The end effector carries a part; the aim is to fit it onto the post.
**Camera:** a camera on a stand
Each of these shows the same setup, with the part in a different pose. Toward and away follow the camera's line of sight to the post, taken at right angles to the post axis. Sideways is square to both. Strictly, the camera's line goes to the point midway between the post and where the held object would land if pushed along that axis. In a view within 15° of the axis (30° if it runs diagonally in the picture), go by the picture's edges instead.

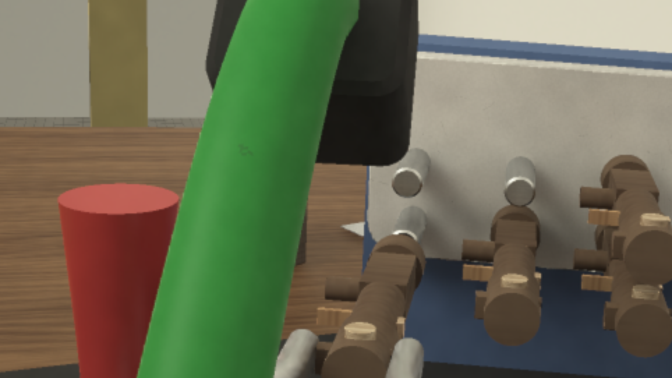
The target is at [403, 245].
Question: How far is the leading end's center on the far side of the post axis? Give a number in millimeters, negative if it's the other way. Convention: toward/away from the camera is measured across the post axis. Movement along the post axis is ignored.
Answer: 0.1
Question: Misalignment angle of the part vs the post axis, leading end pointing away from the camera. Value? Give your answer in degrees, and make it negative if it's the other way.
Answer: 0
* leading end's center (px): [398, 260]

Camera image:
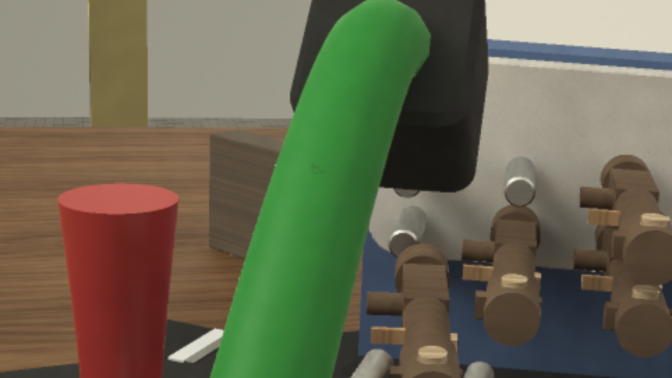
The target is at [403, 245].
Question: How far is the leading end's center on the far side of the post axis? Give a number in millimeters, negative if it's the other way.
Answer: 3.9
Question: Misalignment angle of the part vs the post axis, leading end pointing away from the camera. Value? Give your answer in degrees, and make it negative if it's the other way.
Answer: 0
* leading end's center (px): [421, 268]
